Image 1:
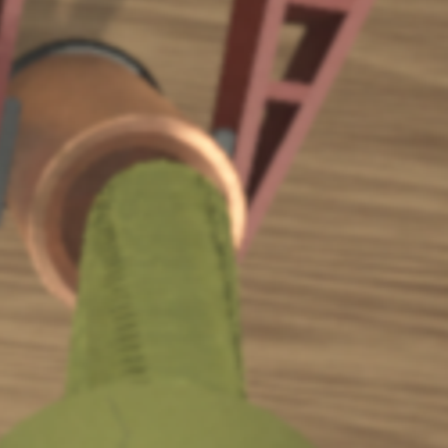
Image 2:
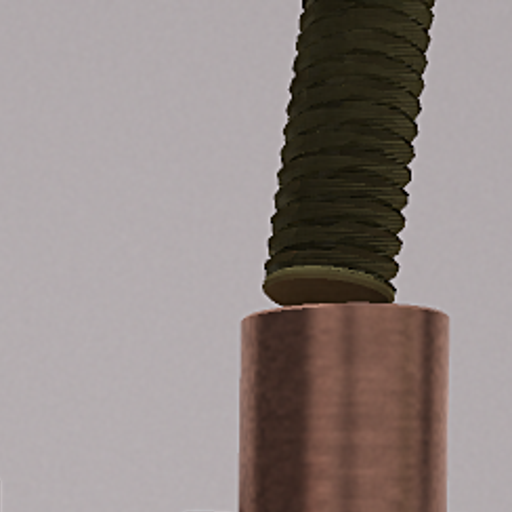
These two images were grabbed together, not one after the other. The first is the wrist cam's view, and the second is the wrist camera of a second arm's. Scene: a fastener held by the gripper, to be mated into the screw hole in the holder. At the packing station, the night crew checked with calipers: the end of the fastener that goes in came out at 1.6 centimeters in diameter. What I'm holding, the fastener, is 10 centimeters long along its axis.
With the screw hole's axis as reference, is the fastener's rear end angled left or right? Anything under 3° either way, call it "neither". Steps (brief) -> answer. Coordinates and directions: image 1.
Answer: Leading end at (158, 228)
50 mm back along its center line: (153, 397)
If it were straight, that would be at (250, 343)
The difference has a component of 89.4 px left
At about 11.53 px/mm, that's 89.4 / 11.53 = 7.8 mm
Its rear end leans asin(7.8 / 50) = 9° that way, so its leading end points right
So: Left
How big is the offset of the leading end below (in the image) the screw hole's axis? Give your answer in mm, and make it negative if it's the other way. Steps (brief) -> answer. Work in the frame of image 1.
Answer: Leading end at (158, 228), screw hole at (137, 223)
Gap along the axis ≈ 2.3 mm
Pushed straight in, it lands at (155, 224)
Its miss has a component of 0.1 px toward the bottom of the picture
Scale that way ≈ 8.85 px/mm
Offset = 0.1 / 8.85 = 0.0 mm
So: 0.0
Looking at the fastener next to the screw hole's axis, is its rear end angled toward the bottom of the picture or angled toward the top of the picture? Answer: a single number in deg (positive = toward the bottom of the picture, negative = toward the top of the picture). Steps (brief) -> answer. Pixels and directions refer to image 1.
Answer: Leading end at (158, 228)
50 mm back along its center line: (153, 397)
If it were straight, that would be at (250, 343)
The difference has a component of 58.3 px toward the bottom of the picture
At about 10.96 px/mm, that's 58.3 / 10.96 = 5.3 mm
Its rear end leans asin(5.3 / 50) = 6° that way, so its leading end points toward the top of the picture
So: 6
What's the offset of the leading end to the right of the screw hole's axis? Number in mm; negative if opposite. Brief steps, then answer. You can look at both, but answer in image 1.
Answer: Leading end at (158, 228), screw hole at (137, 223)
Gap along the axis ≈ 2.3 mm
Pushed straight in, it lands at (155, 224)
Its miss has a component of 18.3 px right
Scale that way ≈ 9.05 px/mm
Offset = 18.3 / 9.05 = 2.0 mm
So: 2.0
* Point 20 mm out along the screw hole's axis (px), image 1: (166, 262)
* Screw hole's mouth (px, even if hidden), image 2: (343, 318)
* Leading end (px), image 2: (326, 298)
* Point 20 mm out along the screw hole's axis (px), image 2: (346, 147)
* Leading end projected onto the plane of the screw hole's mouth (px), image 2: (326, 318)
